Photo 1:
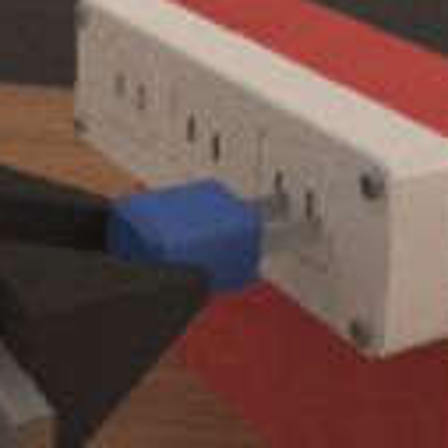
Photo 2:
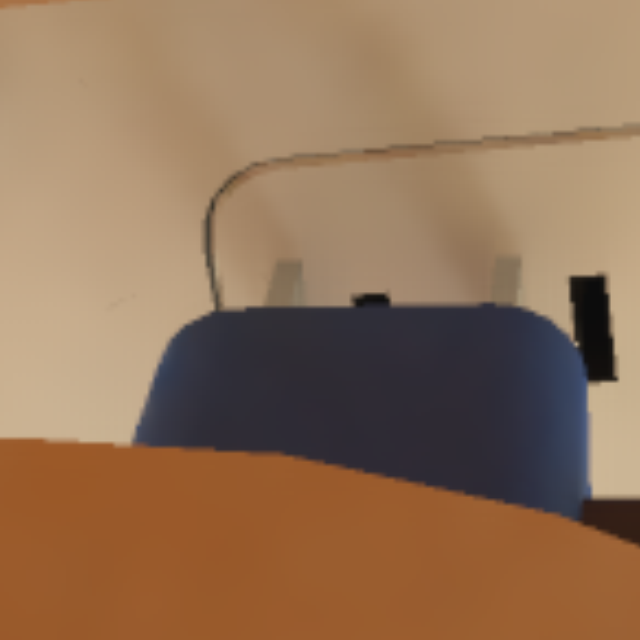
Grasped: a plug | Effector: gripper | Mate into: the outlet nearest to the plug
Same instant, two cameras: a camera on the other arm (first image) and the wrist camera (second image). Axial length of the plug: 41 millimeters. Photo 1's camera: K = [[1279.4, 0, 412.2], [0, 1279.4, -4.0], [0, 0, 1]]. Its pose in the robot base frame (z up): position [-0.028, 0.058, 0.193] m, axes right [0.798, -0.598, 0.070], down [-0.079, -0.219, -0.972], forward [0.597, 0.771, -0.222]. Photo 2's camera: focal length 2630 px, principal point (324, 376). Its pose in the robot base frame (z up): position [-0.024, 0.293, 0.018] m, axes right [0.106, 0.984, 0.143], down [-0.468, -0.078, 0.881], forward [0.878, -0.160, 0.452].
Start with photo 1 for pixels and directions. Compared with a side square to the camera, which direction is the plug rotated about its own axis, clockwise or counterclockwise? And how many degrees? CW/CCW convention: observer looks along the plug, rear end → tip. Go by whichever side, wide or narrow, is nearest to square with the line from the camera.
31° clockwise

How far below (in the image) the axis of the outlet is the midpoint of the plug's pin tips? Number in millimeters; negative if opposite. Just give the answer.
4.4

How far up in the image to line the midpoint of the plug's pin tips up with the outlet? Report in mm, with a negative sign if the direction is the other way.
4.4

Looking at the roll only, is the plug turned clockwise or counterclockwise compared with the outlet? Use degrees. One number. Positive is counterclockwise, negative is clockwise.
-4

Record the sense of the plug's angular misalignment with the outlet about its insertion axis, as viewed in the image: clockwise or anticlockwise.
clockwise

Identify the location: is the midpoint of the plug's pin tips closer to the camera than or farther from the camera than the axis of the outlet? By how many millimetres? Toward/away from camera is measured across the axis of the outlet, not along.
2.9 mm closer

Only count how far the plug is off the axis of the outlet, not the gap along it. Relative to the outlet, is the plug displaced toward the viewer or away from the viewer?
Toward the viewer

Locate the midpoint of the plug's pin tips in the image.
(303, 215)

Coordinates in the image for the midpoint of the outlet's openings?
(293, 196)

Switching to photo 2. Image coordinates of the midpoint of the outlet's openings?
(484, 338)

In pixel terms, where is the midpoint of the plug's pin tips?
(401, 305)

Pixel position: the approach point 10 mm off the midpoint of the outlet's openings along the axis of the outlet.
(475, 420)

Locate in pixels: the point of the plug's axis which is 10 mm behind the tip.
(387, 385)

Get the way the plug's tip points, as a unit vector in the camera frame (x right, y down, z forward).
[0.11, -0.47, 0.88]

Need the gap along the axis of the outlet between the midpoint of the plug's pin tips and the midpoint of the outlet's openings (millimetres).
0.2

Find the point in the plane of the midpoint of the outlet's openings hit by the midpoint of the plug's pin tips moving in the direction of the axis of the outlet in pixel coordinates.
(402, 303)

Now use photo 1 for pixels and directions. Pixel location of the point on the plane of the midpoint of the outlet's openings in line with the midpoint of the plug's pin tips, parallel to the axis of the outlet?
(304, 215)

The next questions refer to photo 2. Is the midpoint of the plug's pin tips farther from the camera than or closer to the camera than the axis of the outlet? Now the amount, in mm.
1.5 mm closer

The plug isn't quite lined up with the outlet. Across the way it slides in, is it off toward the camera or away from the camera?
toward
